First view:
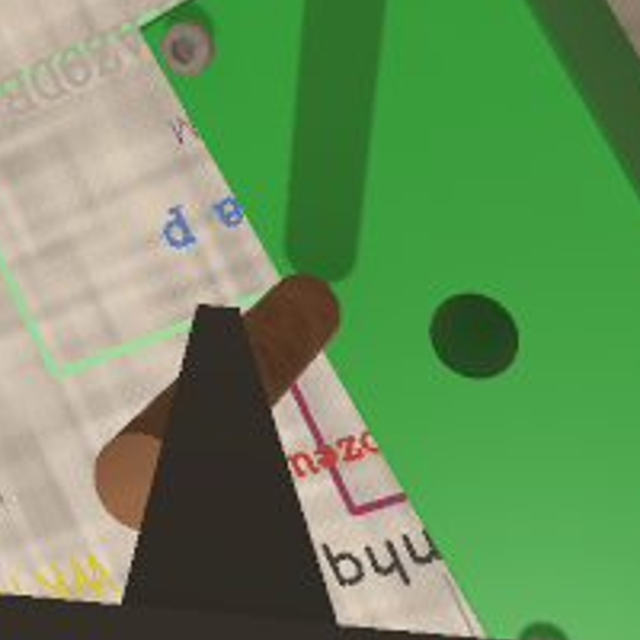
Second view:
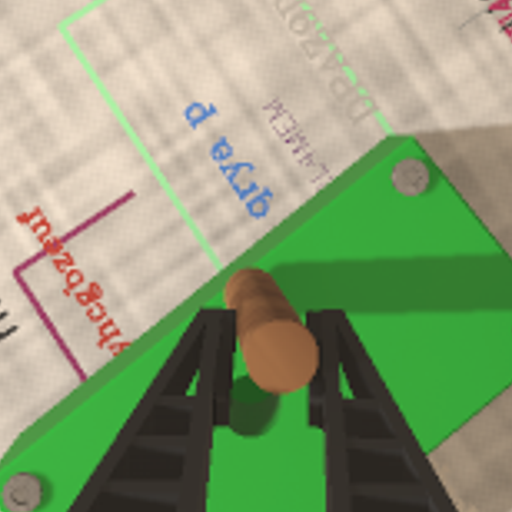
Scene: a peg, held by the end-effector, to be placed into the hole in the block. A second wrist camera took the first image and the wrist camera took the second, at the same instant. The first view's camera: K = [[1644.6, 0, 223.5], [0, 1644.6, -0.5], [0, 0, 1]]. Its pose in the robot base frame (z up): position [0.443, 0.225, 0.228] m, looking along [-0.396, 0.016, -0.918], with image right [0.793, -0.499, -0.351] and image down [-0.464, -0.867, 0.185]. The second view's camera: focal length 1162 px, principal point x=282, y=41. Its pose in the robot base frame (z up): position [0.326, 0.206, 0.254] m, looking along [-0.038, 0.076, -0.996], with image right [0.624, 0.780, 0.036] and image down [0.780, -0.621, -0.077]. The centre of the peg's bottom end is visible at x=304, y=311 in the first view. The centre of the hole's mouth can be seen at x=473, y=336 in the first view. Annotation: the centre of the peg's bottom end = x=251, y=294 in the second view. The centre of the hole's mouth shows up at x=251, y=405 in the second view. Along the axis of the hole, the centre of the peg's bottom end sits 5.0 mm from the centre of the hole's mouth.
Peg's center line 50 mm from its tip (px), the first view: x=157, y=464
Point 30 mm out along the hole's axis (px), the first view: x=415, y=439
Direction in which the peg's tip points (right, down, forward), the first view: [0.33, -0.12, 0.94]
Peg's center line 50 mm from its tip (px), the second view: x=278, y=350
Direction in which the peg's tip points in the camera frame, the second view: [-0.10, 0.06, 0.99]
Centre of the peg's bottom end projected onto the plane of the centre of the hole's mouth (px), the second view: x=250, y=290
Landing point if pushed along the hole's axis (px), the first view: x=315, y=297
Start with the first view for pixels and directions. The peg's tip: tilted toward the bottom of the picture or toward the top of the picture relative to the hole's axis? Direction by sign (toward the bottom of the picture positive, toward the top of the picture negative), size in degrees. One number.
+3.7
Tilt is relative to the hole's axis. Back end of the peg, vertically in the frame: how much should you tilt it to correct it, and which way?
3.7°, down
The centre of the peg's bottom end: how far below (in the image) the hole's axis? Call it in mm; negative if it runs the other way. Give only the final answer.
-2
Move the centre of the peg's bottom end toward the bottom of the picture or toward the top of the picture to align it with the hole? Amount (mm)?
Down, 2 mm
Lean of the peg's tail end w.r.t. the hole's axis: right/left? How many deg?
Right, 1.2°
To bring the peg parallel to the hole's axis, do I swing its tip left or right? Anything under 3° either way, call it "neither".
neither
